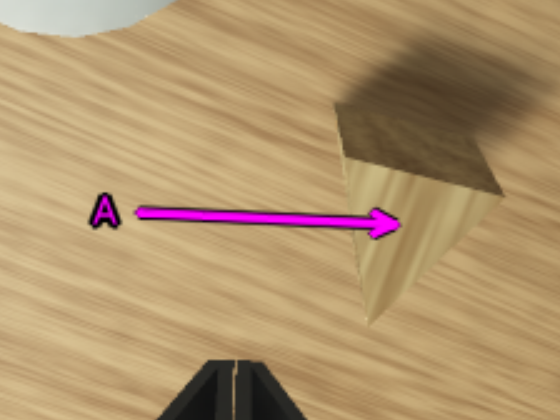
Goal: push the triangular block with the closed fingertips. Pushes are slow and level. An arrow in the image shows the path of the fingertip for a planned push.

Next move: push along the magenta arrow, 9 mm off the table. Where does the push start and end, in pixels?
From [140, 212] to [394, 224]

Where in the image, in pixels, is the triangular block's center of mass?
[395, 196]

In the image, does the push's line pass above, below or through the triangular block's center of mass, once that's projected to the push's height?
Below it

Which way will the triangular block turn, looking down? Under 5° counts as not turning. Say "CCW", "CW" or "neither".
CCW
